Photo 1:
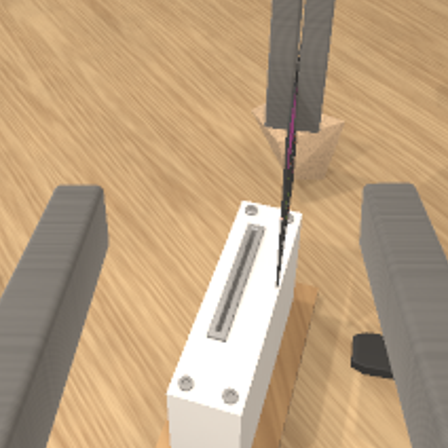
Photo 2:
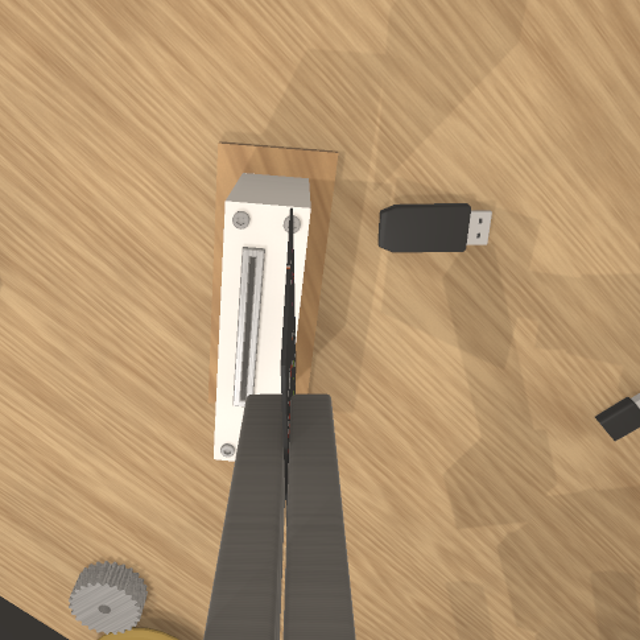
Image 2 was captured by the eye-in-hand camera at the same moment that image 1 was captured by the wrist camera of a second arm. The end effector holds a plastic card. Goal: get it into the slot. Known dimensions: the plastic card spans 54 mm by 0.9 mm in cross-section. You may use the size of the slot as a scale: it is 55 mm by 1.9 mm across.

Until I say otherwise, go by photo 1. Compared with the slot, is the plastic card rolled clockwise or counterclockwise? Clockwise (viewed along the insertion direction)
counterclockwise
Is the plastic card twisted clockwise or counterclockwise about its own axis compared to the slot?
counterclockwise
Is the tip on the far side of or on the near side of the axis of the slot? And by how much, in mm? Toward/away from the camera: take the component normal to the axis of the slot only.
far side, 17.2 mm
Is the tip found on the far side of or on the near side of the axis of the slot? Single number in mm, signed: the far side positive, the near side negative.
17.2
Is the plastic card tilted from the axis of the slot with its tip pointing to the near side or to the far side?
far side
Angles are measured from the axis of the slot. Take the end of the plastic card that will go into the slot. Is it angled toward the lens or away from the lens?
Away from the lens
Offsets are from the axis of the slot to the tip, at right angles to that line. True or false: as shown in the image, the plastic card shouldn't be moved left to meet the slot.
False
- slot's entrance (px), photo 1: [237, 276]
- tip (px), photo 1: [284, 232]
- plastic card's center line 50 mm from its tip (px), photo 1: [291, 150]
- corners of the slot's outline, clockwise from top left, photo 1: [252, 229], [256, 230], [220, 330], [216, 329]
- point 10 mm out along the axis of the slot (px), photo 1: [238, 260]
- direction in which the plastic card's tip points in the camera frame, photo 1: [0.05, 0.69, 0.72]
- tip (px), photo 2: [293, 290]
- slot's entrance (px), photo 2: [247, 333]
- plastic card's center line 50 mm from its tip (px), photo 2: [290, 378]
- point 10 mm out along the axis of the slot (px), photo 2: [245, 345]
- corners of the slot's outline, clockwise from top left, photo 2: [249, 258], [255, 259], [245, 400], [240, 399]
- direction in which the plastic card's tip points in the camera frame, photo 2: [0.07, -0.54, 0.84]
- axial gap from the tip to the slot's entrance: 9.3 mm
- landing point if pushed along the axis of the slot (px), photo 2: [293, 281]
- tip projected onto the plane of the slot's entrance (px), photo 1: [283, 247]
